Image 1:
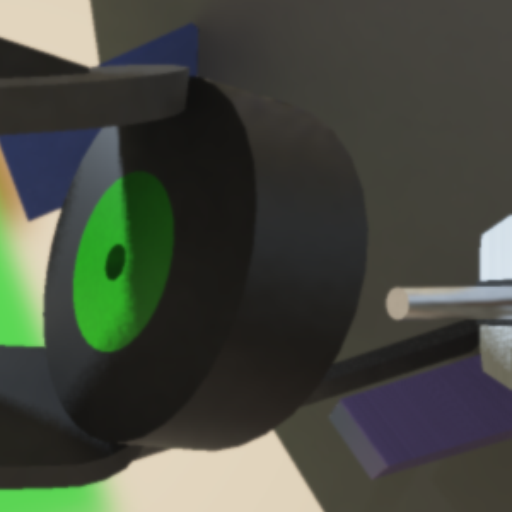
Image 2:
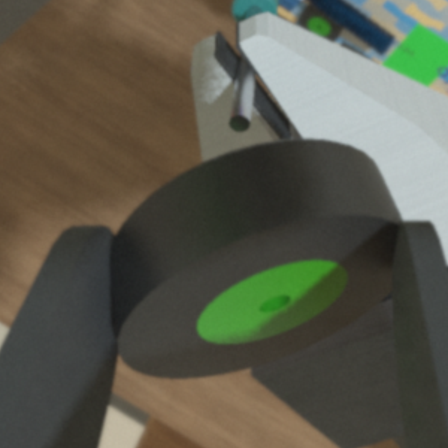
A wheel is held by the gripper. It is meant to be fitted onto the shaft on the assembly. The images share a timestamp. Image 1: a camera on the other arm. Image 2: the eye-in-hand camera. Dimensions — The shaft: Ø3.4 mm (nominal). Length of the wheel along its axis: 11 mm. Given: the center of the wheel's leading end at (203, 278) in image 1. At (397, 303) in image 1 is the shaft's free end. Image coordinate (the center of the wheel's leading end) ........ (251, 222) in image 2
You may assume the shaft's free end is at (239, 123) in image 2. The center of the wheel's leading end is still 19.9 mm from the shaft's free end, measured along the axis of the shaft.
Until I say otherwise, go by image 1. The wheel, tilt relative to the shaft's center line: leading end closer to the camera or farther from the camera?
Farther

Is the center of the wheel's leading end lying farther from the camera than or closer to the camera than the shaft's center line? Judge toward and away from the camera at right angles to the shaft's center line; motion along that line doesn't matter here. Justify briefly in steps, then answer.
Image 1: leading end at (203, 278), shaft at (397, 303)
Image 2: leading end at (251, 222), shaft at (239, 123)
Let g be the gap along the axis, d the offset away from image 1's camera, and s the offset downward in image 1
s ≈ -2.8 mm
In image 1 it looks 15.9 mm out along the axis: 0.85 g + 0.53 d + 0.01 s = 15.9
In image 2 it looks 12.3 mm out along the axis: 0.63 g - 0.64 d + 0.45 s = 12.3
Solving: g = 19.8 mm, d = -1.7 mm
=> Closer

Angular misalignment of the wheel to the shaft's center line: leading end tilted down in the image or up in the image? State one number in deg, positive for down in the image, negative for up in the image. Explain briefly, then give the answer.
Leading end at (203, 278)
10 mm back along its center line: (120, 263)
If it were straight, that would be at (107, 280)
The difference has a component of 15.1 px up in the image
At about 9.38 px/mm, that's 15.1 / 9.38 = 1.6 mm
Its rear end leans asin(1.6 / 10) = 9° that way, so its leading end points down in the image
=> 9

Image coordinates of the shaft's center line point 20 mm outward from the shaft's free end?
(197, 304)

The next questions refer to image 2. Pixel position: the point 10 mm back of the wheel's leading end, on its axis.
(273, 298)

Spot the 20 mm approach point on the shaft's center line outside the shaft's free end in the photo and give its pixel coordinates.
(226, 222)

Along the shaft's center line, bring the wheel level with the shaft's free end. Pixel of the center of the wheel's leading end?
(260, 124)

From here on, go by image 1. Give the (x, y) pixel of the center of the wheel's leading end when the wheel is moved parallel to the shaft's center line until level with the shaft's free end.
(409, 275)
